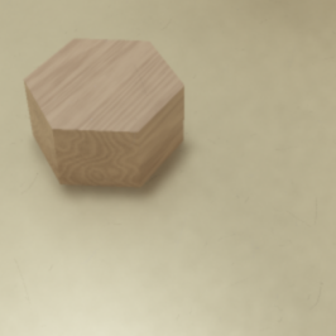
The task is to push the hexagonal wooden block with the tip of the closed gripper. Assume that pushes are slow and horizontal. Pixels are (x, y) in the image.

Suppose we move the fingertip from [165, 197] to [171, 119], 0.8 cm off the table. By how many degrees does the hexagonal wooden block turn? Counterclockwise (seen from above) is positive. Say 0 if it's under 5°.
21
